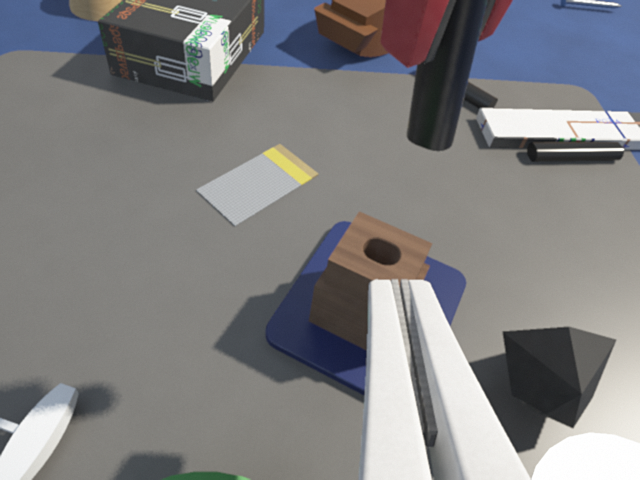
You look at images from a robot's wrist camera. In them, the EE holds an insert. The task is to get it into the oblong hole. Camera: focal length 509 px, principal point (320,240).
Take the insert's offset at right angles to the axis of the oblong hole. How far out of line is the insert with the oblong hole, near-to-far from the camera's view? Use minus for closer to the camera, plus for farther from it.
-7.3 mm
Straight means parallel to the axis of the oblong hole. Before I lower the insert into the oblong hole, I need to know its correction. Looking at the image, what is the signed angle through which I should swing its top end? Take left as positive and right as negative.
-6°
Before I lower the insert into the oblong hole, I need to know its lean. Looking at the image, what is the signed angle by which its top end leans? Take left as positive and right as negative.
6°
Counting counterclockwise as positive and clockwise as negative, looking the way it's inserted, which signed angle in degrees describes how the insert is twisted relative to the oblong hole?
-5°
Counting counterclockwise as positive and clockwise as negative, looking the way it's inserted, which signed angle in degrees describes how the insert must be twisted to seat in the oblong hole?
5°
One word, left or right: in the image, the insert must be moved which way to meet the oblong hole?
left
